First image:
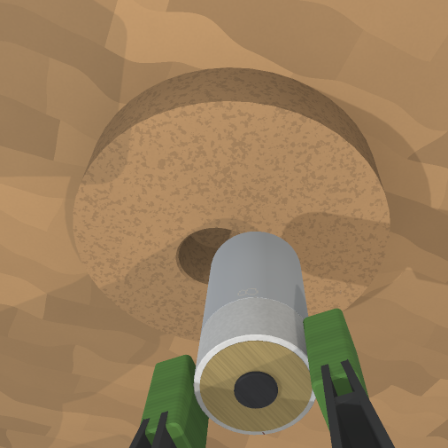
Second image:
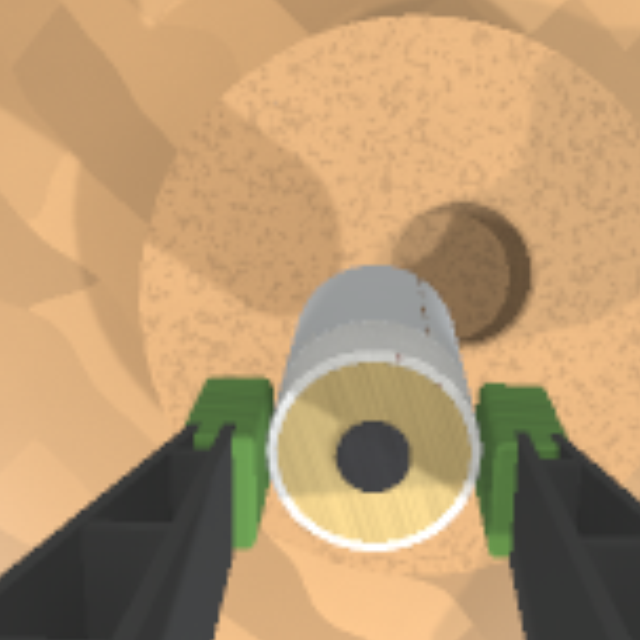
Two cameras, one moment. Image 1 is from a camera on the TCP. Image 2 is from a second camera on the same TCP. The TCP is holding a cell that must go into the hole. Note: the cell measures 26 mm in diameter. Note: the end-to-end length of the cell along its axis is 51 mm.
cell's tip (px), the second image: (374, 342)
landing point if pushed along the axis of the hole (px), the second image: (363, 338)
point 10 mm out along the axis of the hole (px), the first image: (215, 280)
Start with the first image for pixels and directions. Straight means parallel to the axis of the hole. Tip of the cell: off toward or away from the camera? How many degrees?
Away, 15°
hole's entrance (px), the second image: (462, 273)
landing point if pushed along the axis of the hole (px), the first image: (255, 217)
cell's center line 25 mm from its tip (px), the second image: (374, 389)
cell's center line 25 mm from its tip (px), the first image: (255, 320)
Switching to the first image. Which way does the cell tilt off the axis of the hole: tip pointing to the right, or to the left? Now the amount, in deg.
1 degree right
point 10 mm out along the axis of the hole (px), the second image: (471, 270)
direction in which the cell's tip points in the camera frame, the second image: [0.03, -0.30, 0.95]
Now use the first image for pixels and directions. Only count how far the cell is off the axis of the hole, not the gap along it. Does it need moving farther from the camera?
Yes.
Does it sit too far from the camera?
No.
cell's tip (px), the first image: (255, 271)
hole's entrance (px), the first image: (217, 259)
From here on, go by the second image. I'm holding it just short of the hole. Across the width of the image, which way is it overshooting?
To the left.
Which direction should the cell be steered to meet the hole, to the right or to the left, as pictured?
It should be steered to the right.
